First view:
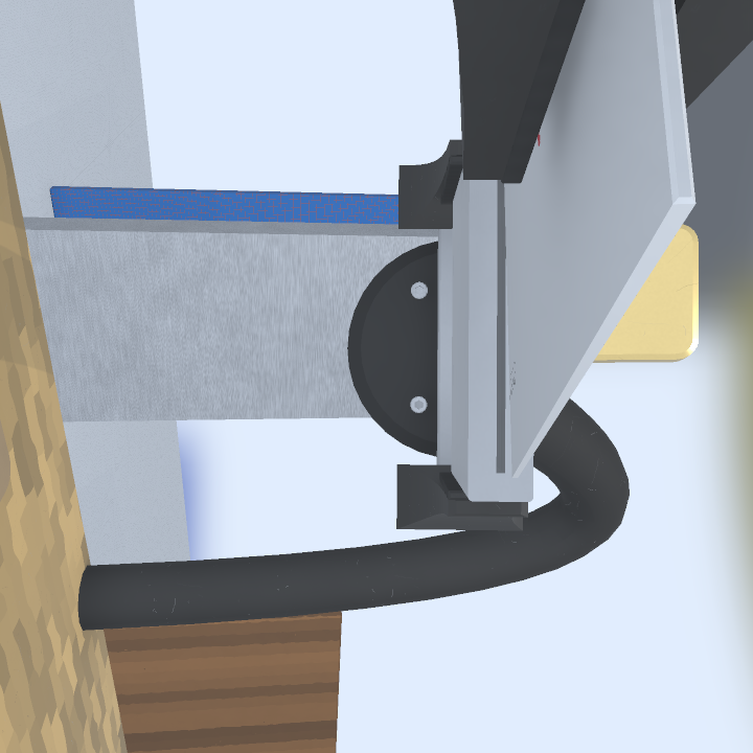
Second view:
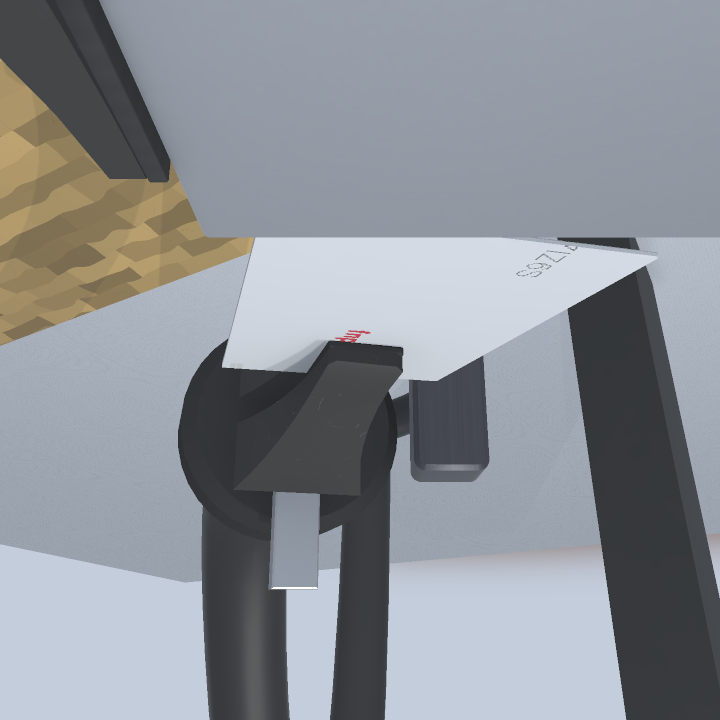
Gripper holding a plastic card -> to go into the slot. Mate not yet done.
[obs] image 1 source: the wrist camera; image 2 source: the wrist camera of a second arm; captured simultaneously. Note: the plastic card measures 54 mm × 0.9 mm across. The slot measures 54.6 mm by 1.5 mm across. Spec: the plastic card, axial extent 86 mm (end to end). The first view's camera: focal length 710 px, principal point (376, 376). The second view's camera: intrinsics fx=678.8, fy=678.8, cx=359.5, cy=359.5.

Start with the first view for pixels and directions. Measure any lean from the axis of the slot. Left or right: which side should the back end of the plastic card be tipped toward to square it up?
Right

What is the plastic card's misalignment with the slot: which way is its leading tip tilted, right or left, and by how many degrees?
Right, 4 degrees

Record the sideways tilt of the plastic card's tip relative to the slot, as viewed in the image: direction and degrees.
Right, 4°

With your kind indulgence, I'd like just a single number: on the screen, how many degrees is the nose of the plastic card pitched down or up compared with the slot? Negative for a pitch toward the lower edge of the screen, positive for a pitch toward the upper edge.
-14°

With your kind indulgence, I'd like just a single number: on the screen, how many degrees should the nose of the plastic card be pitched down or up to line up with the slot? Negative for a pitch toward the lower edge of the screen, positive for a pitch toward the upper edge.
+14°

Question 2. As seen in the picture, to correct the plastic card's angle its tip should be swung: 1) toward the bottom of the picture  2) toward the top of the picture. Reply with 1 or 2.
2
